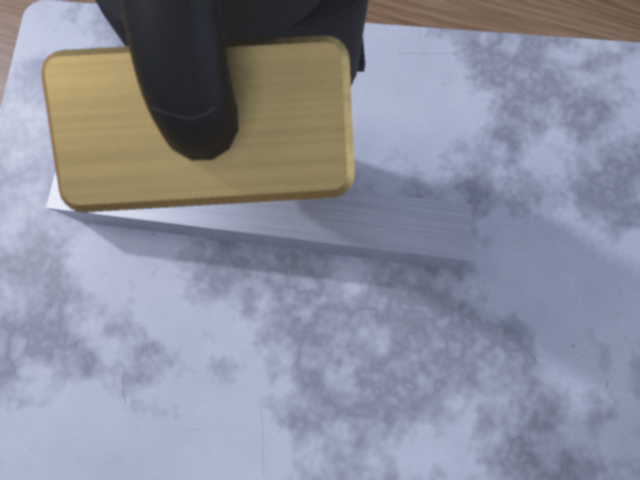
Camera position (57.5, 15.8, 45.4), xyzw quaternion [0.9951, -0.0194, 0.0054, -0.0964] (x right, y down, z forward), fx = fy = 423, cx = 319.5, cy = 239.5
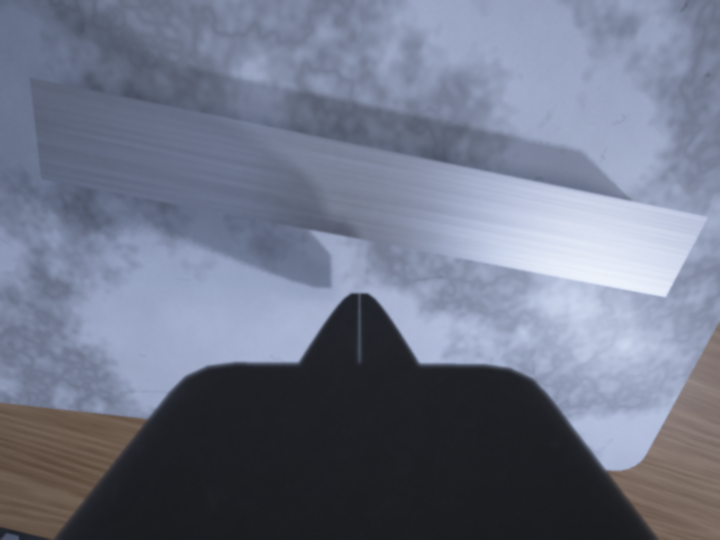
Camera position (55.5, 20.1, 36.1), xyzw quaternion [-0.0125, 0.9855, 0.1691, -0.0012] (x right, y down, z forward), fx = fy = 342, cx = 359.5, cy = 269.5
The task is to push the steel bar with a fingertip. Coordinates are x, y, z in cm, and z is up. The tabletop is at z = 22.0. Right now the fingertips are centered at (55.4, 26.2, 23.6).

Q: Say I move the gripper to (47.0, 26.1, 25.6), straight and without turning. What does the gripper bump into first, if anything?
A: Nothing

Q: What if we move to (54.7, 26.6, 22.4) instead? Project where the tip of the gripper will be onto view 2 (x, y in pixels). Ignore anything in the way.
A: (375, 305)
